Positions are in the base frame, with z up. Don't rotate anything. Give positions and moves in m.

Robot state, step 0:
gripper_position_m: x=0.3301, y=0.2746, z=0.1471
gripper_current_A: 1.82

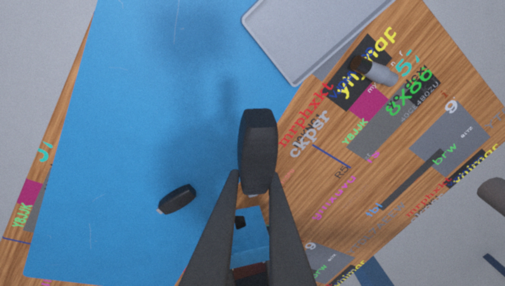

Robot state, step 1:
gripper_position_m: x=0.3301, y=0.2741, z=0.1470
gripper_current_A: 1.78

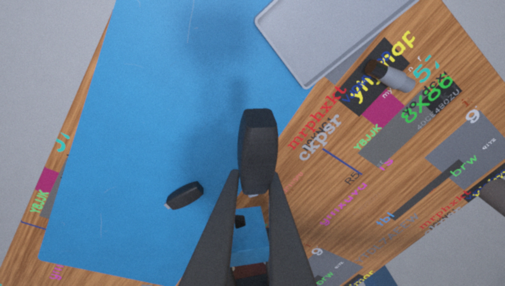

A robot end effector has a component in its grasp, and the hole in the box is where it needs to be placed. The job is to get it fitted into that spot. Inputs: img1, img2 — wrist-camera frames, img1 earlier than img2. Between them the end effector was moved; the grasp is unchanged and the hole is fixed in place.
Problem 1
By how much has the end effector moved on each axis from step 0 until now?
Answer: x=0.0000, y=-0.0005, z=-0.0001
